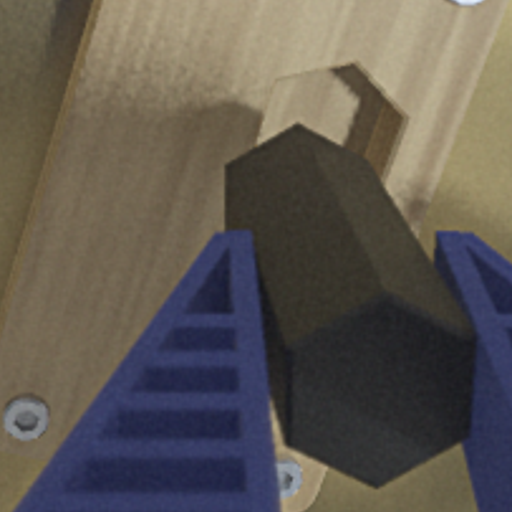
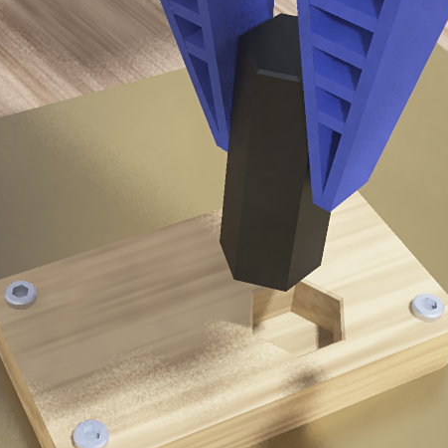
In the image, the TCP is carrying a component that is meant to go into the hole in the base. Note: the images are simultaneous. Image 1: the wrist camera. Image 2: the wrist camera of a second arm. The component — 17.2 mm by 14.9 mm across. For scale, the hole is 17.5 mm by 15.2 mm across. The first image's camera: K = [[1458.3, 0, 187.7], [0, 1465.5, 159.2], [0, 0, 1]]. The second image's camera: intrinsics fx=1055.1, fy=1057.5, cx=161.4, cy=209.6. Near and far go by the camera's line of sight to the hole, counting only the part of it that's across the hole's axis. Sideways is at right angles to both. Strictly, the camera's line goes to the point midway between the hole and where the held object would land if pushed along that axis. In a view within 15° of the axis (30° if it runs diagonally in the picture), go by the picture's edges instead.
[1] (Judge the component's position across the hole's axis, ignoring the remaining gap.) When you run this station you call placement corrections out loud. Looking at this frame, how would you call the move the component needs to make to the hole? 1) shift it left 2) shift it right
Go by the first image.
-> 2
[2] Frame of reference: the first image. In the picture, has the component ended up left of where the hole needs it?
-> Yes
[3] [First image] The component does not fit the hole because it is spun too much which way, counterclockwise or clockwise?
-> counterclockwise
